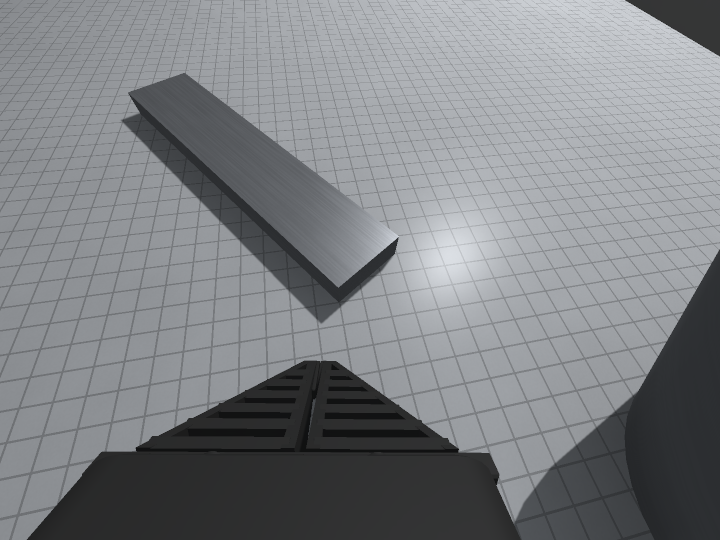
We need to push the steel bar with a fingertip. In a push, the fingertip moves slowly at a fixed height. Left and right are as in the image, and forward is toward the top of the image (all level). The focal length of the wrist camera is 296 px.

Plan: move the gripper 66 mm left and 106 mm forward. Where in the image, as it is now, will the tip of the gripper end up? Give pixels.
(215, 170)

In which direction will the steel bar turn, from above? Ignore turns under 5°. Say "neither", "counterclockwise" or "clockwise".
neither
